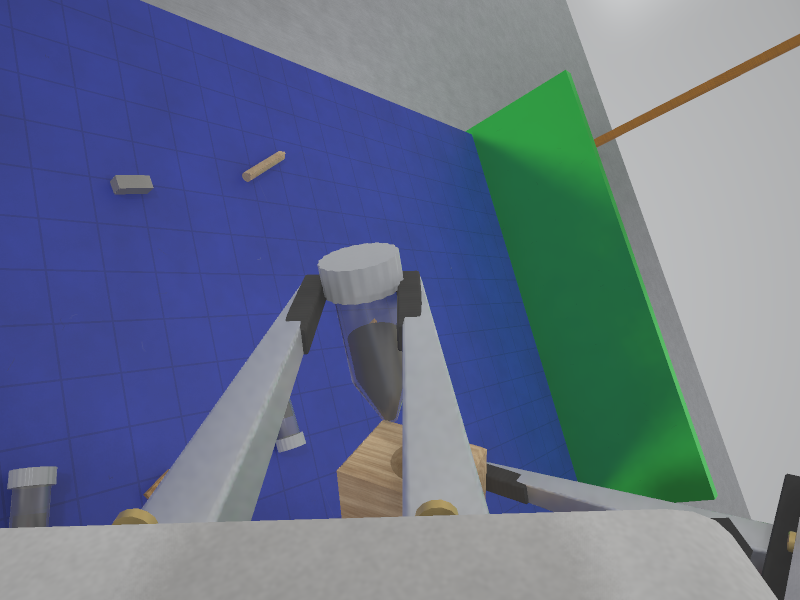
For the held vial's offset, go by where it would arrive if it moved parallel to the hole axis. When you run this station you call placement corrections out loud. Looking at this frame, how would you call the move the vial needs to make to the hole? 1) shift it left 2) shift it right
2

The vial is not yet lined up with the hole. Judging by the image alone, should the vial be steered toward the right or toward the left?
Toward the right

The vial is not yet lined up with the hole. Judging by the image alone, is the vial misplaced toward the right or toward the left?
Toward the left

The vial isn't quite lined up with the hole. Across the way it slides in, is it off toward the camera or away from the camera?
away

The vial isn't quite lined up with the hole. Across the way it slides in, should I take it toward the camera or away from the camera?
toward

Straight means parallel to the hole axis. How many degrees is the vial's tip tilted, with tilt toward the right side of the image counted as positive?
6.7°

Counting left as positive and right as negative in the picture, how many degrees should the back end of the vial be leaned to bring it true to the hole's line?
-6.7°

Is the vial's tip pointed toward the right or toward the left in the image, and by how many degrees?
Toward the right, 6.7°
